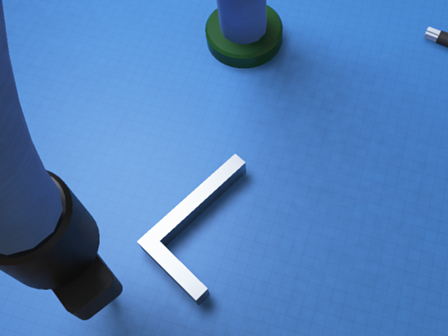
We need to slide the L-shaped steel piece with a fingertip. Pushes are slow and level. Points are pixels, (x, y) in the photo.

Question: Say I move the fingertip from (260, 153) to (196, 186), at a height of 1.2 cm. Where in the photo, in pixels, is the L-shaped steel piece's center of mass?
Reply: (189, 227)

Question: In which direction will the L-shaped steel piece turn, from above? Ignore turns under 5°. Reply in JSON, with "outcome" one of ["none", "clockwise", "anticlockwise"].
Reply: {"outcome": "anticlockwise"}
